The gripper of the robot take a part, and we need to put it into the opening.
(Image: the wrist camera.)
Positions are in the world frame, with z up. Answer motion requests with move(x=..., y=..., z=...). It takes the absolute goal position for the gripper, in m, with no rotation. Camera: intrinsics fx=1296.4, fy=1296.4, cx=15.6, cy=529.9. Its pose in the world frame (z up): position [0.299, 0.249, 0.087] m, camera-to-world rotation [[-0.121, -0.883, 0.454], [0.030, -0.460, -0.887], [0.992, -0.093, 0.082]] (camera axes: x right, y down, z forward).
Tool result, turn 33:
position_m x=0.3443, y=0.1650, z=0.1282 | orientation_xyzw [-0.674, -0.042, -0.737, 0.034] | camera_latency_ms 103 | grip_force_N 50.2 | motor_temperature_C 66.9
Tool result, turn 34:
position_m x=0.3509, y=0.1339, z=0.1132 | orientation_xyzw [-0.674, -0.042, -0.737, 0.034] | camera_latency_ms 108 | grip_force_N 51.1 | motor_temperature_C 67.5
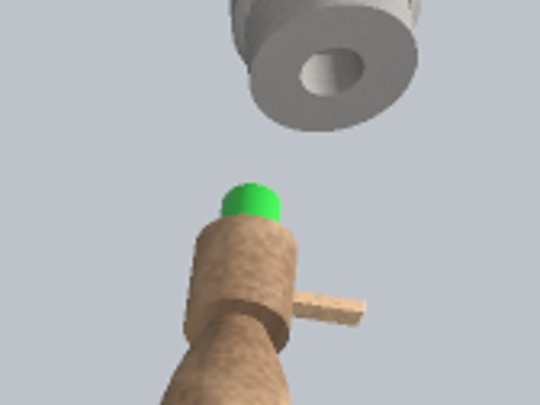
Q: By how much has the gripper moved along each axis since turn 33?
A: x=0.0066, y=-0.0311, z=-0.0150

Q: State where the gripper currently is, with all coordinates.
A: x=0.3509, y=0.1339, z=0.1132

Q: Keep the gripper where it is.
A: move(x=0.3509, y=0.1339, z=0.1132)

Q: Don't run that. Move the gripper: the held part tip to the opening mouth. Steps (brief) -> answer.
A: Now at x=0.3509, y=0.1339, z=0.1132
Move by x=0.0161, y=0.0034, z=0.0125
x: 0.3509 + 0.0161 = 0.3670
y: 0.1339 + 0.0034 = 0.1373
z: 0.1132 + 0.0125 = 0.1257
=> move(x=0.3670, y=0.1373, z=0.1257)
